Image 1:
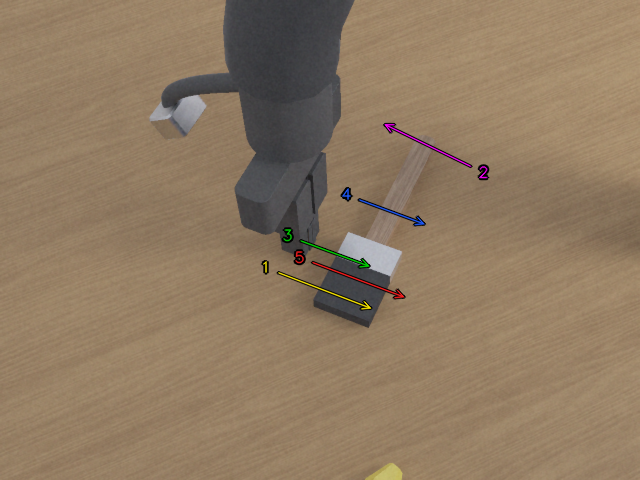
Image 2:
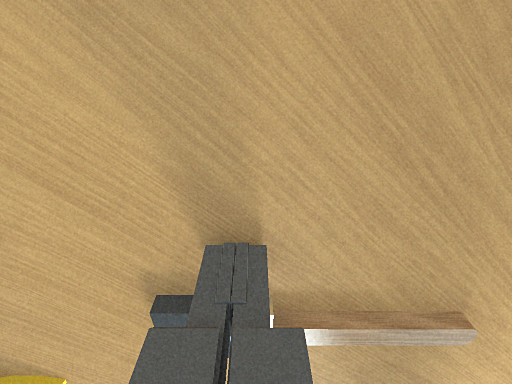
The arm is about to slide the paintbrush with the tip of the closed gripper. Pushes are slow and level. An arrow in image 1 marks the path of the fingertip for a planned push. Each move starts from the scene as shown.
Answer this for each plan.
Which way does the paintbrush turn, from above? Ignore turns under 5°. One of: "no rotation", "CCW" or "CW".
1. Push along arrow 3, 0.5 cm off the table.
CCW
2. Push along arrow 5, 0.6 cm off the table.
CCW
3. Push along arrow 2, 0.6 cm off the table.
CCW
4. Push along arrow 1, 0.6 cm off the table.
CCW
